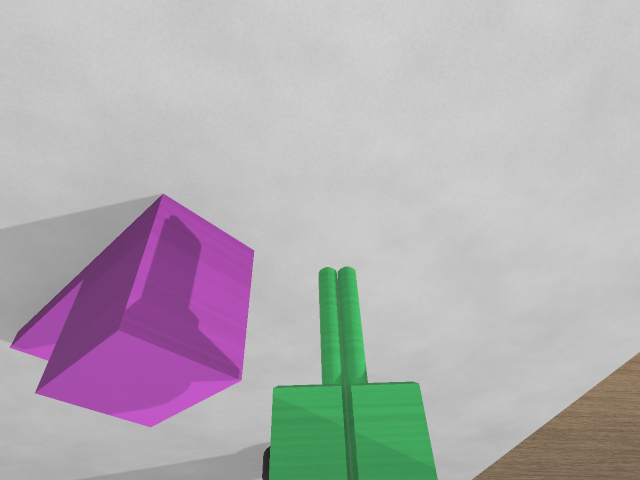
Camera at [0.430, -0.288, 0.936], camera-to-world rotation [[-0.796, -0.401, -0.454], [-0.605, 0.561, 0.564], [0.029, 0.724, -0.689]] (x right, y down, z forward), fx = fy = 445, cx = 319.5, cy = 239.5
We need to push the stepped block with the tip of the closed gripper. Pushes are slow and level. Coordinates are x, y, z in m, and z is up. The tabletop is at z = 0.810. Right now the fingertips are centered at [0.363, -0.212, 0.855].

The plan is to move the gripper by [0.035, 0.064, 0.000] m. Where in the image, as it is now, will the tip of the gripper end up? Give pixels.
[134, 338]

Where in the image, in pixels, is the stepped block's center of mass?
[142, 316]

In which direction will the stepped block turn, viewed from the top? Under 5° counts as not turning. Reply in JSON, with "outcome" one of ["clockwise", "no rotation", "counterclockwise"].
{"outcome": "counterclockwise"}

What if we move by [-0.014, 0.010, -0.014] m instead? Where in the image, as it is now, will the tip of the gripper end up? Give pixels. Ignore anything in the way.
[349, 275]

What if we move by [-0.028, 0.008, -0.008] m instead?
[384, 302]
